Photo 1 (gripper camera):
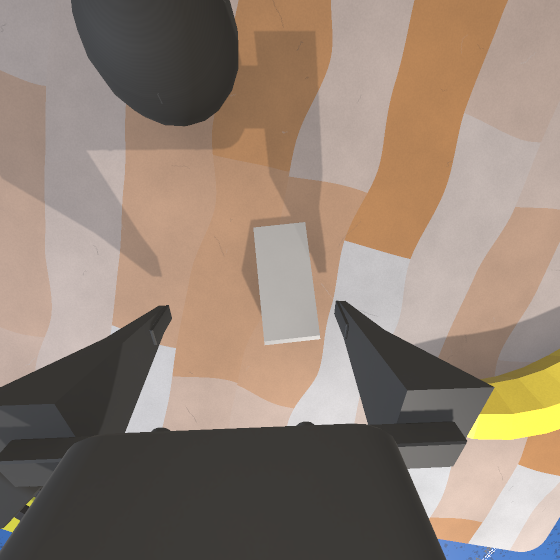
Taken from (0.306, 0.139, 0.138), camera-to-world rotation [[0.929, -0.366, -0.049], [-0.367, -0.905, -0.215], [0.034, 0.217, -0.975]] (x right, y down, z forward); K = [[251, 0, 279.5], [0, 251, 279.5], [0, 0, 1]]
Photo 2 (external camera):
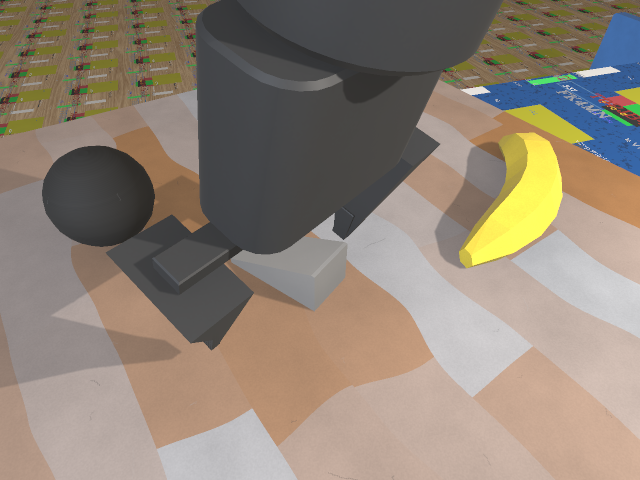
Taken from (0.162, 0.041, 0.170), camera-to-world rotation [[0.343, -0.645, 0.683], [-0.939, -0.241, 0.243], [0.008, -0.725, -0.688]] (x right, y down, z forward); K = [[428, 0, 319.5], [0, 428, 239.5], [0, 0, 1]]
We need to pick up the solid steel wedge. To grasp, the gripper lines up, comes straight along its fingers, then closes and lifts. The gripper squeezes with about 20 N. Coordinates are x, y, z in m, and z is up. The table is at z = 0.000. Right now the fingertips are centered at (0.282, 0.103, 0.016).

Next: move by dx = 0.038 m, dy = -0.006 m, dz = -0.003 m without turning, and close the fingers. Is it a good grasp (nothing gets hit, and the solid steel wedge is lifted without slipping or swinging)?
Yes.

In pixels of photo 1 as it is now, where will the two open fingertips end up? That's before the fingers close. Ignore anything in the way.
(246, 293) and (405, 289)

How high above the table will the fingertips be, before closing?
0.013 m

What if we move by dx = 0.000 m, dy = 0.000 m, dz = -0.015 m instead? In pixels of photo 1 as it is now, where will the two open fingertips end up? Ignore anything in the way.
(181, 302) and (328, 298)

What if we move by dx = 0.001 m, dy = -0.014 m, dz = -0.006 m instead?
(188, 329) and (341, 325)

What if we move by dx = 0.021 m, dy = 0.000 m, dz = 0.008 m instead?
(204, 301) and (380, 297)

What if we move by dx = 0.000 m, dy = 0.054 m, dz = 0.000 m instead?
(115, 207) and (297, 204)
